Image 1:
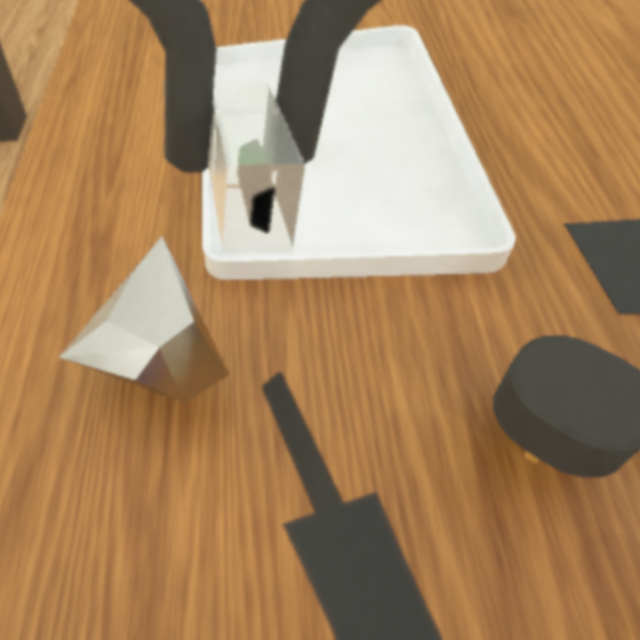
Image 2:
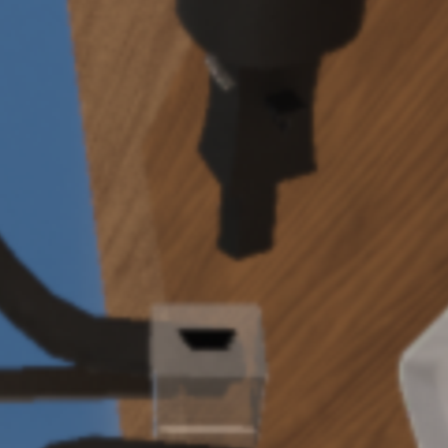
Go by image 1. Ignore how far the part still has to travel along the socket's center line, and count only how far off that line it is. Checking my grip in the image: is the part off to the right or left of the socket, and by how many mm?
Left, 2.6 mm

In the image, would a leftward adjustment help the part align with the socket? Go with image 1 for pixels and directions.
No

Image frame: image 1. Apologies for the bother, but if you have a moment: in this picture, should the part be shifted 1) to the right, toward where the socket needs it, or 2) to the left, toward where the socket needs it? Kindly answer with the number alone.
1

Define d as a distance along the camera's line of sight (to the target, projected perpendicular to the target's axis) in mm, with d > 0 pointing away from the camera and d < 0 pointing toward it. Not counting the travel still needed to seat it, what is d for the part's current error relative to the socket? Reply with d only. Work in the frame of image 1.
2.5

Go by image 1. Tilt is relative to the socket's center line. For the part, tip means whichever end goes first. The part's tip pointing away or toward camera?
toward

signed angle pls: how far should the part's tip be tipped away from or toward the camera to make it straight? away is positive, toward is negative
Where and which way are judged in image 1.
+4°

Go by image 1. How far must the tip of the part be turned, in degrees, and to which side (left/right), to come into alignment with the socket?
10 degrees, right

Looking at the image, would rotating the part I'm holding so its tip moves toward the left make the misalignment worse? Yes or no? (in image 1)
Yes

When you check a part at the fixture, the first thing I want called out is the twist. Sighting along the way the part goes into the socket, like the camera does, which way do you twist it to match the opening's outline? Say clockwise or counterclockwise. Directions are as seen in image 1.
clockwise
